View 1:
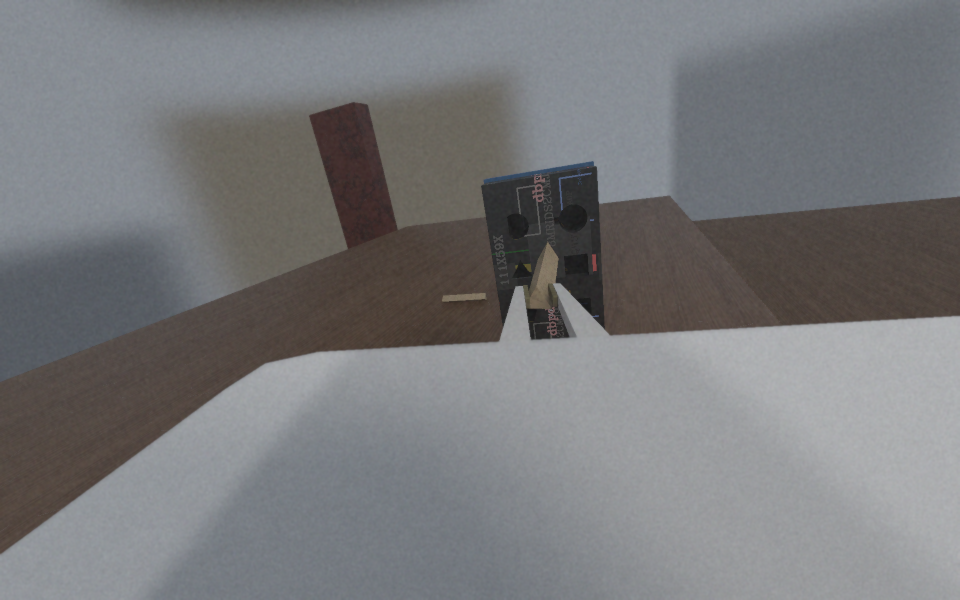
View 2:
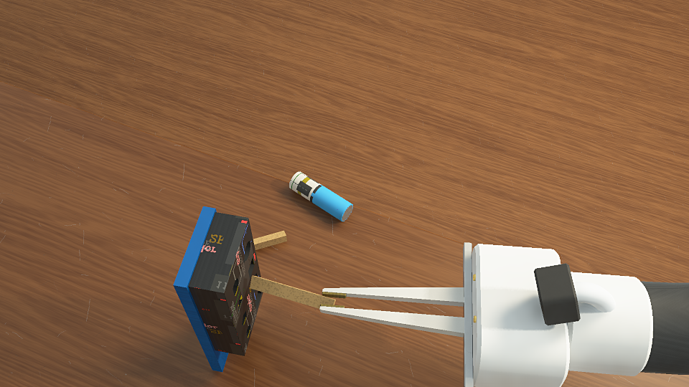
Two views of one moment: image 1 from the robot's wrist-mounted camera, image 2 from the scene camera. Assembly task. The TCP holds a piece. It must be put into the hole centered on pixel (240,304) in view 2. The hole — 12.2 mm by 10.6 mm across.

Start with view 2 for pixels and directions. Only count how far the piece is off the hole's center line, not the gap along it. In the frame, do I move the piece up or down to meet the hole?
down
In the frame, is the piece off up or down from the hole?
up
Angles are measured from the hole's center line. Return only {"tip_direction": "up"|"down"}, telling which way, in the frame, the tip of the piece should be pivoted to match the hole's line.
{"tip_direction": "down"}
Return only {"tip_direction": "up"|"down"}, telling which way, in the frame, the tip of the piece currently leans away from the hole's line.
{"tip_direction": "up"}
